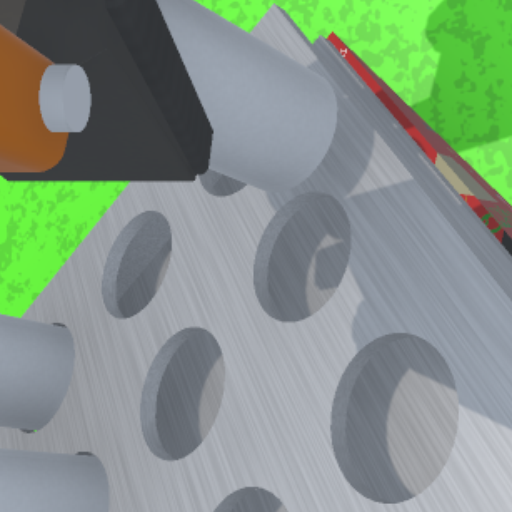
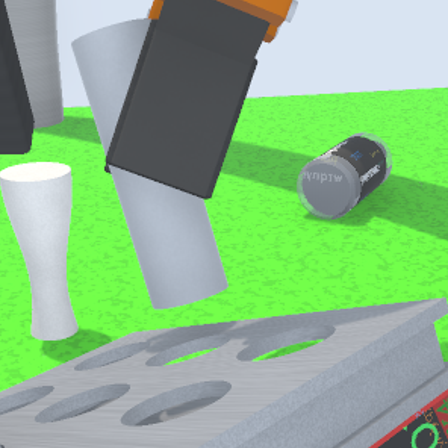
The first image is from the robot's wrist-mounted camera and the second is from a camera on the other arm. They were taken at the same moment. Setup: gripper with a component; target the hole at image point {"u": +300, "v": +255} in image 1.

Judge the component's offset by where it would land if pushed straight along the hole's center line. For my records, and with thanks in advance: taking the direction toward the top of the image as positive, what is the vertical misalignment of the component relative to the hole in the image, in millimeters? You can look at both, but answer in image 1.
+17 mm
